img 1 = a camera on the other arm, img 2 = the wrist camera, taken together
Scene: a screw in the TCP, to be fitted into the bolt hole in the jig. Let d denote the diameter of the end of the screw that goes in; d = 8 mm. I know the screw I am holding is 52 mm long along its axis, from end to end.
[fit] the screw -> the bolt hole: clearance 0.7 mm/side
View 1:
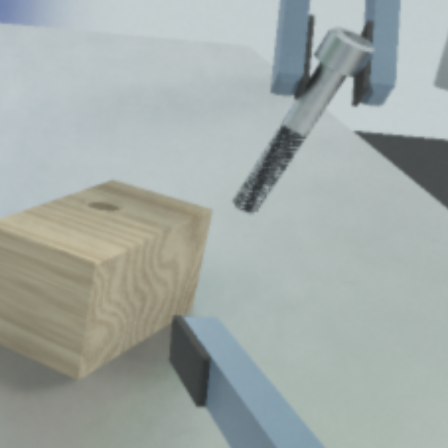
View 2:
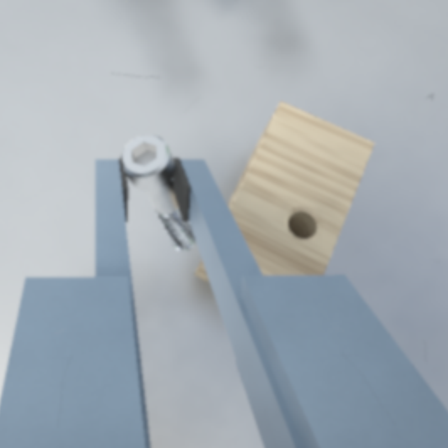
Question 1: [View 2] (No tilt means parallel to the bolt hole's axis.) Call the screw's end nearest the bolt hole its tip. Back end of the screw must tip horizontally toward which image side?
Right

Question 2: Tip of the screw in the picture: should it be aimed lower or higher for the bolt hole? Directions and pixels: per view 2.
higher

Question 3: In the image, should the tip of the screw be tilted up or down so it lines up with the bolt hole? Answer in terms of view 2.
up

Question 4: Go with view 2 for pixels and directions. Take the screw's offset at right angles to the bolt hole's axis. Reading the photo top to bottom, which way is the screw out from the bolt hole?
Toward the bottom

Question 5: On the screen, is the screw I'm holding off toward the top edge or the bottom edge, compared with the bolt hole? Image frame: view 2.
bottom

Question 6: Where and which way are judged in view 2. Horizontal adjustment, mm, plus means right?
39.2 mm

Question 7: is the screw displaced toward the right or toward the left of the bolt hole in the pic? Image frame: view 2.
toward the left
